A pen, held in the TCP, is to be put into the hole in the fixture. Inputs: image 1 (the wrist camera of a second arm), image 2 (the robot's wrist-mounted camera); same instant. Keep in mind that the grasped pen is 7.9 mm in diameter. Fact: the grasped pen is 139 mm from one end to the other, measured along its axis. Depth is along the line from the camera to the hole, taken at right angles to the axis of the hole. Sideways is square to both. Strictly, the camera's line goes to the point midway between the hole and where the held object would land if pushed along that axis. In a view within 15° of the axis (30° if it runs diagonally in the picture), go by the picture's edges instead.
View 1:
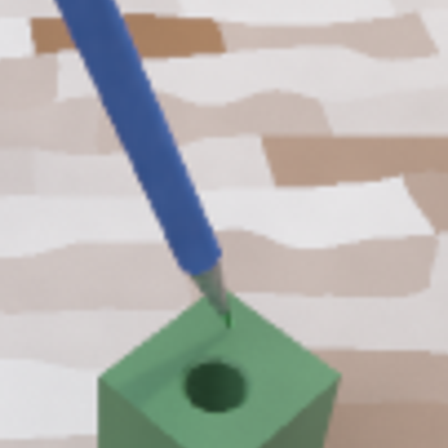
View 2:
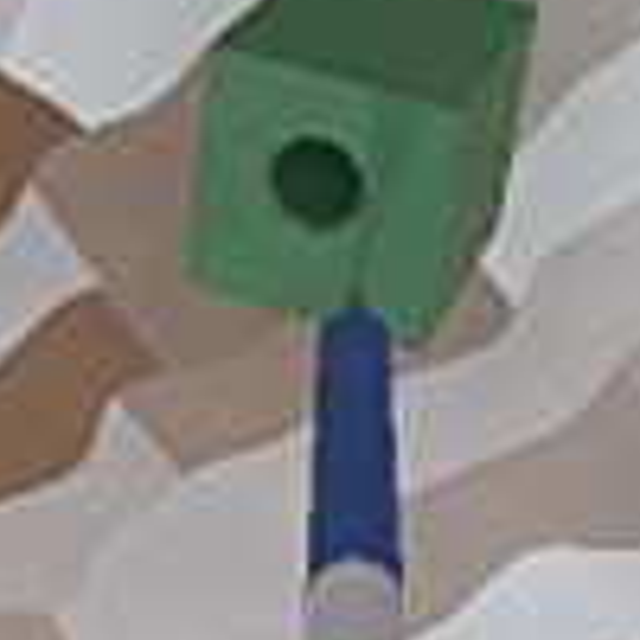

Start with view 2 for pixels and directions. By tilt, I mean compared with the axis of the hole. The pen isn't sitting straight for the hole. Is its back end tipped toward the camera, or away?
Toward
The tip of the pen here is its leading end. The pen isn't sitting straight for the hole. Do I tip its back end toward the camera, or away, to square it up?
Away
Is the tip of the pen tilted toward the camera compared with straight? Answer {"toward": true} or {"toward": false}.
{"toward": false}
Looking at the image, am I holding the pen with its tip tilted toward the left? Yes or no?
Yes
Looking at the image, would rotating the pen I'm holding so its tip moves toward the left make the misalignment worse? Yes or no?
Yes
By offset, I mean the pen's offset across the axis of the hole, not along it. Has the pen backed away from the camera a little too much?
Yes
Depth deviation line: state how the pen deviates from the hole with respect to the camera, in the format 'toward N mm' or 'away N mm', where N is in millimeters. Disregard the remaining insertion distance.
away 7 mm
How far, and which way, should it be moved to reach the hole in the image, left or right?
11 mm left
